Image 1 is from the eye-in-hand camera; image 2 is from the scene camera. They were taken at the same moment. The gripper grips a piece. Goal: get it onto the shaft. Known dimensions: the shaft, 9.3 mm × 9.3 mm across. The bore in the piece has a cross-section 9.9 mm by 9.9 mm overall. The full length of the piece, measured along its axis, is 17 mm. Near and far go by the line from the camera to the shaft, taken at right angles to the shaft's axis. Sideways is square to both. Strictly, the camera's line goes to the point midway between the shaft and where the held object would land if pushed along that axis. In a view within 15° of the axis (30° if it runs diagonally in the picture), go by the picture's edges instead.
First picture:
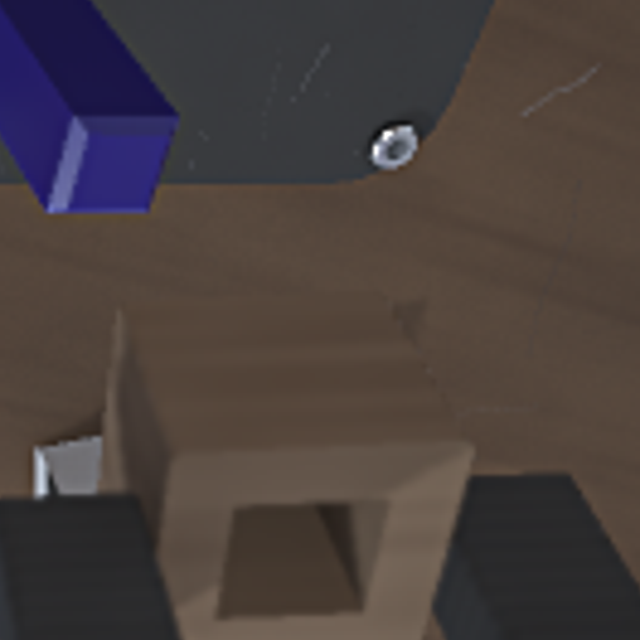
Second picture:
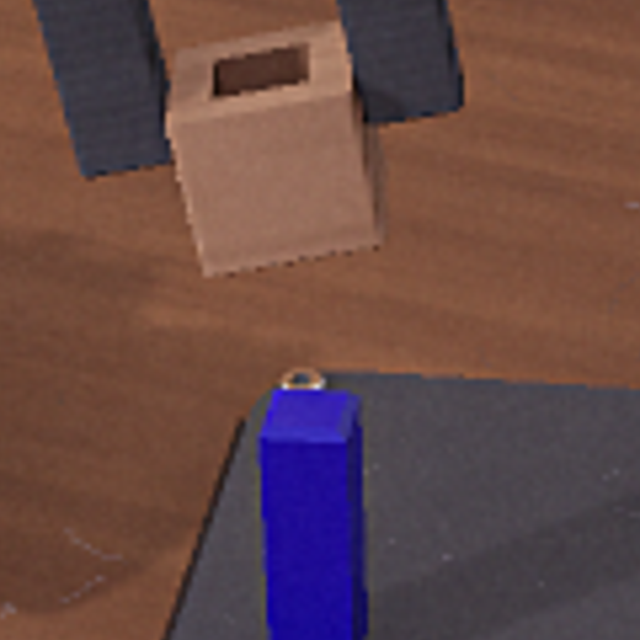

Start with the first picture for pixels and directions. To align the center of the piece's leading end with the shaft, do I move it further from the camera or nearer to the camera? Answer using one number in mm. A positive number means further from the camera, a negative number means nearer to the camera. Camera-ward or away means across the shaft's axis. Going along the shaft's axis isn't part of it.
-3.0
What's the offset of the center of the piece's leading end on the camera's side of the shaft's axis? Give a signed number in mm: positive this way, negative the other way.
-3.0
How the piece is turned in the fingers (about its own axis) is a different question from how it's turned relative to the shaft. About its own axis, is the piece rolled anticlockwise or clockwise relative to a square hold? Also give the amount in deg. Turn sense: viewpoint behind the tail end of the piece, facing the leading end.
Anticlockwise, 0.2 degrees
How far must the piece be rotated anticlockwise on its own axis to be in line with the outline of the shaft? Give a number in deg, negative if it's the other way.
-9.1
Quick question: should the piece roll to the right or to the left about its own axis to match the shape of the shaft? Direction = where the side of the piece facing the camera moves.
Right
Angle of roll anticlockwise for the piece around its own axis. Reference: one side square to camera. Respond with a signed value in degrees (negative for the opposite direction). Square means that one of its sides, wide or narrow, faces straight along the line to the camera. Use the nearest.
-24.7
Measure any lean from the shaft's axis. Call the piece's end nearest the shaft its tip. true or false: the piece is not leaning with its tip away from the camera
false
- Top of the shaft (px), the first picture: [117, 172]
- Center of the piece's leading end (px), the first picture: [233, 401]
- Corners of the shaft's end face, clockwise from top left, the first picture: [87, 134], [169, 134], [145, 209], [66, 209]
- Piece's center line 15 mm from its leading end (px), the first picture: [291, 539]
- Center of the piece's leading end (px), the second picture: [297, 222]
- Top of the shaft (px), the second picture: [309, 408]
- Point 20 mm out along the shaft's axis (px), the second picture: [302, 245]
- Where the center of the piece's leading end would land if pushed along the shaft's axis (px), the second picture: [306, 427]
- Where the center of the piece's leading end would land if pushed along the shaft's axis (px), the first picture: [109, 211]
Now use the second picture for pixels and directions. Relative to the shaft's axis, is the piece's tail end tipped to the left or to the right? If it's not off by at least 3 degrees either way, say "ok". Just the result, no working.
Left
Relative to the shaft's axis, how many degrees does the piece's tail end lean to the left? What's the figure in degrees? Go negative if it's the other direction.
10.1
